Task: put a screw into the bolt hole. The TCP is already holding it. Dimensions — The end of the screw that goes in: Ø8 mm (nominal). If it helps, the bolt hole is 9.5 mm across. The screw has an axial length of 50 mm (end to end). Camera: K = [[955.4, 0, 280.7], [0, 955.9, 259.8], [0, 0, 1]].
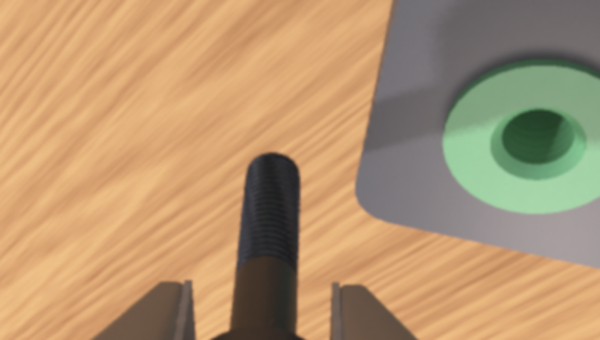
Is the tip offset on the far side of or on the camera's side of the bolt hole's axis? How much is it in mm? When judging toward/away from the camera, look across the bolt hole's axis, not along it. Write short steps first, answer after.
Tip at (273, 174), bolt hole at (537, 144)
Gap along the axis ≈ 3.8 mm
Pushed straight in, it lands at (278, 157)
Its miss has a component of 49.3 px away from the camera
Scale that way ≈ 5.56 px/mm
Offset = 49.3 / 5.56 = 8.9 mm
=> 8.9 mm to the far side
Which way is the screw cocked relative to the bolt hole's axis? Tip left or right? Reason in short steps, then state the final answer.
Tip at (273, 174)
30 mm back along its center line: (264, 308)
If it were straight, that would be at (225, 336)
The difference has a component of 37.8 px right
At about 8.33 px/mm, that's 37.8 / 8.33 = 4.5 mm
Its rear end leans asin(4.5 / 30) = 9° that way, so its tip points left
=> Left
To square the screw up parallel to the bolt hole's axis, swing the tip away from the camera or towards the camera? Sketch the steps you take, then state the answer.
Tip at (273, 174)
30 mm back along its center line: (264, 308)
If it were straight, that would be at (225, 336)
The difference has a component of 28.9 px towards the camera
At about 5.34 px/mm, that's 28.9 / 5.34 = 5.4 mm
Its rear end leans asin(5.4 / 30) = 10° that way, so its tip points away from the camera
=> Towards
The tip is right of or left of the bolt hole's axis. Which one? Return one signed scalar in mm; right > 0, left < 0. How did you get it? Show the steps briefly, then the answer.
Tip at (273, 174), bolt hole at (537, 144)
Gap along the axis ≈ 3.8 mm
Pushed straight in, it lands at (278, 157)
Its miss has a component of 253.8 px left
Scale that way ≈ 7.2 px/mm
Offset = 253.8 / 7.2 = 35.2 mm
=> -35.2
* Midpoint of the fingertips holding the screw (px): (262, 330)
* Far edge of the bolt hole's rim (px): (529, 171)
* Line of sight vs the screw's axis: 31°
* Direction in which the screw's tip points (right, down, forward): [0.03, -0.59, 0.80]
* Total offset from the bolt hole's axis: 36.3 mm
